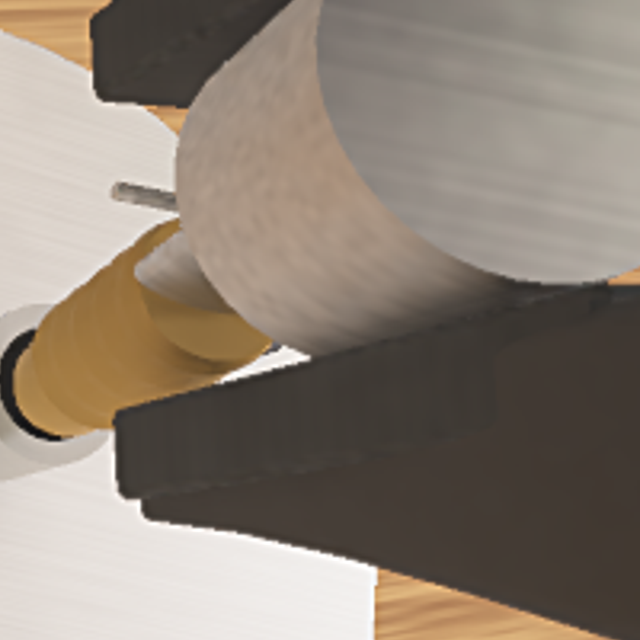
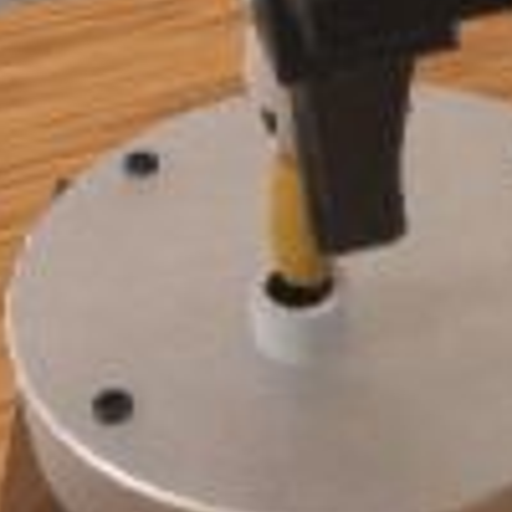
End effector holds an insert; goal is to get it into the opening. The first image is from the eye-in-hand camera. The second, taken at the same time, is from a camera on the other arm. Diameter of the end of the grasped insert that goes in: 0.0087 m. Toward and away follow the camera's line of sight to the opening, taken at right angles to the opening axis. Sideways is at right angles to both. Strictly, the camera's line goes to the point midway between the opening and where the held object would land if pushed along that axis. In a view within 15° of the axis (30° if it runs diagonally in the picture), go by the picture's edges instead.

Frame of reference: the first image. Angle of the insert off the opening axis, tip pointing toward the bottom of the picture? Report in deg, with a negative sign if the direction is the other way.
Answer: 8
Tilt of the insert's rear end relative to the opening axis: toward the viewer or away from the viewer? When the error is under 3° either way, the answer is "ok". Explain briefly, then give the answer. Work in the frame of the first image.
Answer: Tip at (56,391)
30 mm back along its center line: (302,227)
If it were straight, that would be at (366,275)
The difference has a component of 36.4 px toward the viewer
At about 13.94 px/mm, that's 36.4 / 13.94 = 2.6 mm
Its rear end leans asin(2.6 / 30) = 5° that way, so its tip points away from the viewer
Answer: Toward
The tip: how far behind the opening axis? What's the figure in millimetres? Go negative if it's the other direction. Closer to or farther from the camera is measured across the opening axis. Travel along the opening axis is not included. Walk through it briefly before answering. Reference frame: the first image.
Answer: The first image: tip at (56,391), opening at (50,383)
The second image: tip at (303,267), opening at (299,285)
Let g be the gap along the axis, d the offset away from the first image's camera, and s the offset downward in the first image
s ≈ 0.8 mm
In the first image it looks 0.2 mm out along the axis: 0.6 g + 0.8 d = 0.2
In the second image it looks 2.4 mm out along the axis: 0.75 g - 0.32 d + 0.58 s = 2.4
Solving: g = 2.0 mm, d = -1.3 mm
Answer: -1.3
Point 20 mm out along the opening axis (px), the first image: (226,315)
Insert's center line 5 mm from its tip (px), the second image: (306,242)
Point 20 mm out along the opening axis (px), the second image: (289,172)
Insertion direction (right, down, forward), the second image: [0.00, 0.76, 0.65]
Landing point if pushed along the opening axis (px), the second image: (304,278)
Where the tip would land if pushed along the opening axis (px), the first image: (41,397)
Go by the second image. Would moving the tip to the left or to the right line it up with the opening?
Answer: Left
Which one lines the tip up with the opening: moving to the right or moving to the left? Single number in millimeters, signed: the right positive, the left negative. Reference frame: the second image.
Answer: -0.7
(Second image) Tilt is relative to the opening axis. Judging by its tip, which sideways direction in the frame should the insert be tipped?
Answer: Right
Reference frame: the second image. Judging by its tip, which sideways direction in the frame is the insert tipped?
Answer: Left
